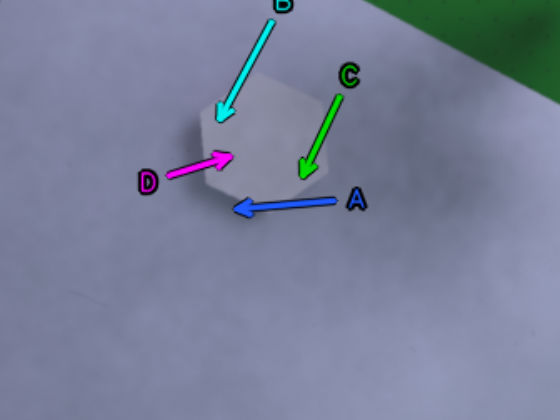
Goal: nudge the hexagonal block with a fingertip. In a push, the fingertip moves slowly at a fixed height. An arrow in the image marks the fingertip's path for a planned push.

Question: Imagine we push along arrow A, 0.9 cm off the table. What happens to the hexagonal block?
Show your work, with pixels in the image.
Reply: The push goes from [334, 200] to [236, 209].
In the image, it goes mostly left.
The center of mass is at [263, 144].
The push's line passes below the center of mass.
Pushing left, below the center of mass, turns it clockwise.
Answer: It slides, and turns clockwise by about 25° (seen from above).
